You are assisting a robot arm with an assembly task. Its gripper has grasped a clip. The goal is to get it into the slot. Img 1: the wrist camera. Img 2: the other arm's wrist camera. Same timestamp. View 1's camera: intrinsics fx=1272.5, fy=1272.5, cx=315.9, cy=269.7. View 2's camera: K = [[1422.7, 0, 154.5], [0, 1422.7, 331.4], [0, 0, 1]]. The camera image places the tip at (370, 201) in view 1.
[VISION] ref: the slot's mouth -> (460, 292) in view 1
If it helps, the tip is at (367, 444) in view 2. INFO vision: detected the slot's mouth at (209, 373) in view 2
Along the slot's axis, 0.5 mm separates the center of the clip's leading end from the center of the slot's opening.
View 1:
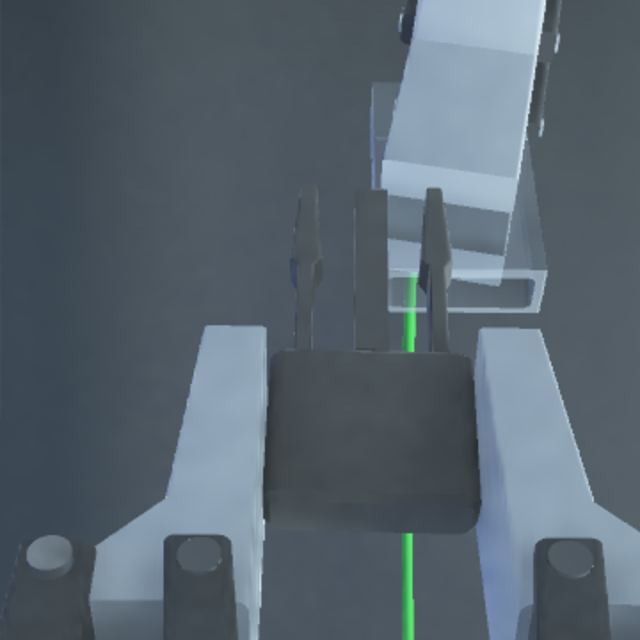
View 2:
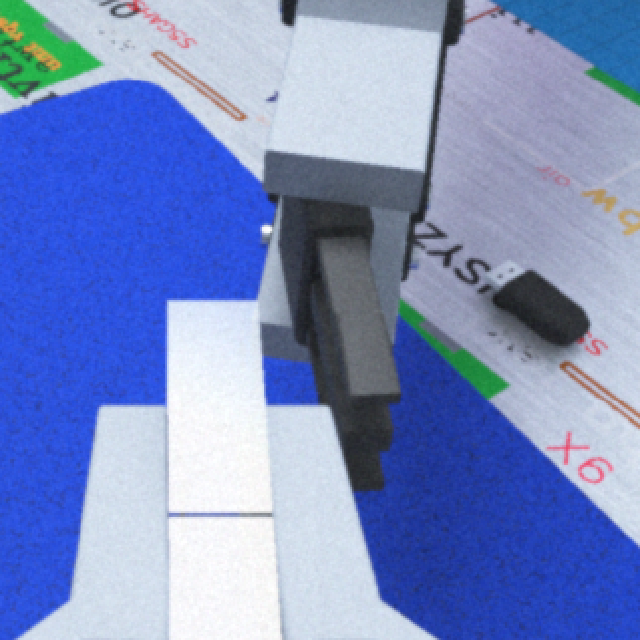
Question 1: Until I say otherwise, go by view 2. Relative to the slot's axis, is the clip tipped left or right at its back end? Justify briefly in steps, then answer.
Tip at (367, 444)
30 mm back along its center line: (333, 285)
If it were straight, that would be at (346, 282)
The difference has a component of 13.5 px left
At about 6.87 px/mm, that's 13.5 / 6.87 = 2.0 mm
Its back end leans asin(2.0 / 30) = 4° that way, so its tip points right
Answer: Left
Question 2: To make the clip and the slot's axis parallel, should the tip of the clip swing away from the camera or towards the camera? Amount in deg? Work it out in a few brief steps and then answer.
Tip at (367, 444)
30 mm back along its center line: (333, 285)
If it were straight, that would be at (346, 282)
The difference has a component of 1.4 px away from the camera
At about 4.73 px/mm, that's 1.4 / 4.73 = 0.3 mm
Its back end leans asin(0.3 / 30) = 1° that way, so its tip points towards the camera
Answer: 1° away
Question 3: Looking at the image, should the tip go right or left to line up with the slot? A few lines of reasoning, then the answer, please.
Tip at (367, 444), slot at (209, 373)
Gap along the axis ≈ 0.5 mm
Pushed straight in, it lands at (367, 447)
Its miss has a component of 151.1 px right
Scale that way ≈ 7.83 px/mm
Offset = 151.1 / 7.83 = 19.3 mm
Answer: Left
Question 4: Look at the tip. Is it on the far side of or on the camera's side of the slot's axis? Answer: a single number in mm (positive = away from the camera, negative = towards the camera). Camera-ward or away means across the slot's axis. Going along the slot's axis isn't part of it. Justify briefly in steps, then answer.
View 2: tip at (367, 444), slot at (209, 373)
View 1: tip at (370, 201), slot at (460, 292)
Let g be the gap along the axis, d the offset away from view 2's camera, and s the offset to the right in view 2
s ≈ 19.3 mm
In view 2 it looks -10.2 mm out along the axis: 0.76 g - 0.65 d + 0.05 s = -10.2
In view 1 it looks -11.9 mm across the axis (right is positive): -0.96 d + 0.26 s = -11.9
Solving: g = 0.4 mm, d = 17.6 mm
Answer: 17.6
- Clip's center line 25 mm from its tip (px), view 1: (370, 340)
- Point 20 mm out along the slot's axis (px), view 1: (468, 393)
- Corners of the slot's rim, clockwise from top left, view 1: (387, 277), (536, 278), (530, 308), (385, 306)
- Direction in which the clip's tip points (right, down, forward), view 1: [0.03, -0.79, 0.61]
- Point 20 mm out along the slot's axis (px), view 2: (205, 259)
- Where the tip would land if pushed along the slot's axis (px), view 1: (370, 198)
